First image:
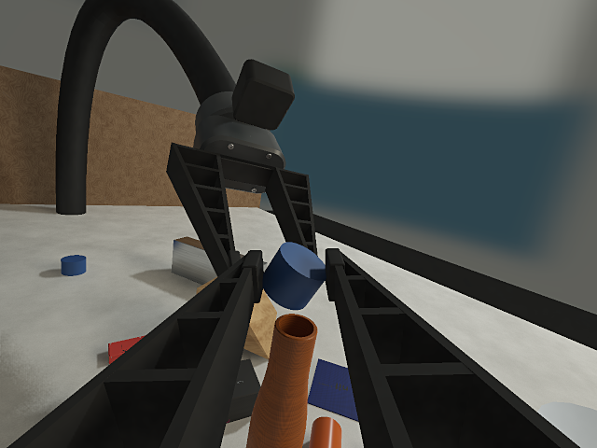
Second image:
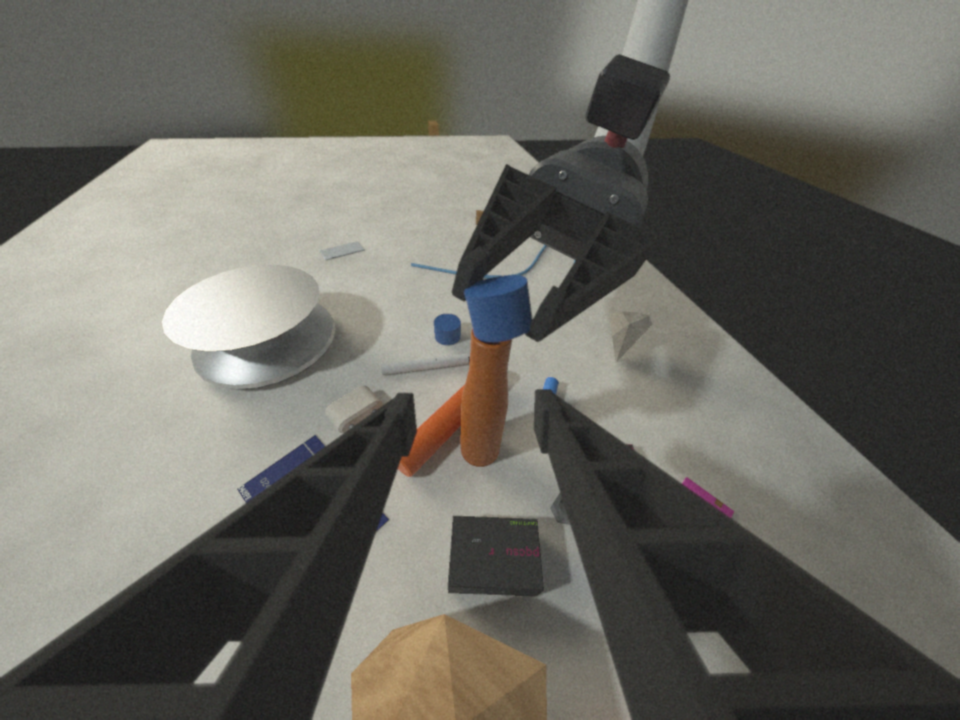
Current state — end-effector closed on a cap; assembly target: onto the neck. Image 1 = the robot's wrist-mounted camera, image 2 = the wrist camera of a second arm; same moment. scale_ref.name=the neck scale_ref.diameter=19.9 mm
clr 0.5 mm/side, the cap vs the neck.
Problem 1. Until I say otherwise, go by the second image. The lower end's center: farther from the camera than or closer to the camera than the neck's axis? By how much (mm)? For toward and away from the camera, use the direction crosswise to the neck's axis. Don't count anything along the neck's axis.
Closer, 10.2 mm
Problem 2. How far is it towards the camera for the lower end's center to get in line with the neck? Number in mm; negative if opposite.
-10.2
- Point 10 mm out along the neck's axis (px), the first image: [300, 306]
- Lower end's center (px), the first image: [284, 289]
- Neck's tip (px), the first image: [296, 325]
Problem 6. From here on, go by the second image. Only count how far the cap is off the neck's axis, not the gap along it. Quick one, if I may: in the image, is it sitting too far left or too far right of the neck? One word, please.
right
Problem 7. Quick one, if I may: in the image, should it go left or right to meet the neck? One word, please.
left
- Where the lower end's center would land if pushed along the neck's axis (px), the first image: [280, 313]
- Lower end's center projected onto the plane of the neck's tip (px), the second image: [500, 349]
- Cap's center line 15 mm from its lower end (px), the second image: [497, 294]
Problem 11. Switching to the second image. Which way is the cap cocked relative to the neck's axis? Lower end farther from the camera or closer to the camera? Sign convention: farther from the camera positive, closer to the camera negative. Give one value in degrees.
-17
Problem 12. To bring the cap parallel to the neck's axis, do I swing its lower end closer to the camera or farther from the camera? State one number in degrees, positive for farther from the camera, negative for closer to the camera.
17
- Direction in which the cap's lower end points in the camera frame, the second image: [0.20, 0.86, 0.48]
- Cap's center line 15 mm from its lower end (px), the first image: [300, 266]
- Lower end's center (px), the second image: [503, 328]
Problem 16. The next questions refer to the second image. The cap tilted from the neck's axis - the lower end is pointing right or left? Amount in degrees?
Right, 16°
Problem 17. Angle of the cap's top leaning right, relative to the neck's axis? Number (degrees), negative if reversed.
-16
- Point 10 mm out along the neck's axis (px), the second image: [493, 316]
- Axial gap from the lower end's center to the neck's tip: 12.8 mm
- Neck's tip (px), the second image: [492, 333]
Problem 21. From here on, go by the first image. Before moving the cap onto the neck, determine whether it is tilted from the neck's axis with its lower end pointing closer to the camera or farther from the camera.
Farther
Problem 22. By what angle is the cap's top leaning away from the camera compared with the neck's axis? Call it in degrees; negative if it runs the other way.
-8
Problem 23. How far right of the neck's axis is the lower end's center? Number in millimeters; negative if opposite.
-8.5
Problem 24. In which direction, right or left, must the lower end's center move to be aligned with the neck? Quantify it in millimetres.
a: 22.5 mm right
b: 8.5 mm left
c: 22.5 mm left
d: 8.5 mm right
d
